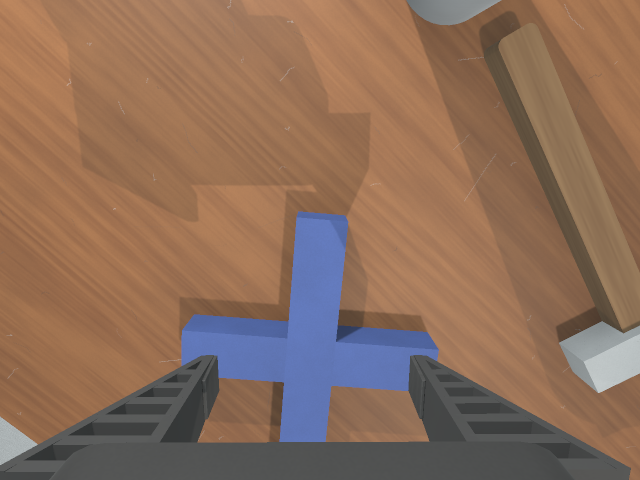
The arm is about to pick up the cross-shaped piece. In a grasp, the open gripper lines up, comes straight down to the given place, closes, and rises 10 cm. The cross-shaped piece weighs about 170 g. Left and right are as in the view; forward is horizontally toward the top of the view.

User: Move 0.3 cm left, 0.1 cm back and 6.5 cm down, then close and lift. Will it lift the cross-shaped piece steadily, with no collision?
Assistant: No

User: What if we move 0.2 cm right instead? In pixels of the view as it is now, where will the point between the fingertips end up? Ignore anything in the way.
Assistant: [320, 372]

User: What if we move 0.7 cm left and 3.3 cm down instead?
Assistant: [299, 335]

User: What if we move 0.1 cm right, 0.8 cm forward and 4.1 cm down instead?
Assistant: [315, 312]

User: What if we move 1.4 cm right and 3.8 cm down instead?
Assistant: [342, 329]

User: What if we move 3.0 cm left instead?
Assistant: [234, 373]

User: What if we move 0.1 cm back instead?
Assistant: [314, 374]

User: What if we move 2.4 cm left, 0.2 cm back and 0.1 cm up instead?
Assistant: [250, 379]

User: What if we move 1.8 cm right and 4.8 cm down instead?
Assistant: [349, 321]
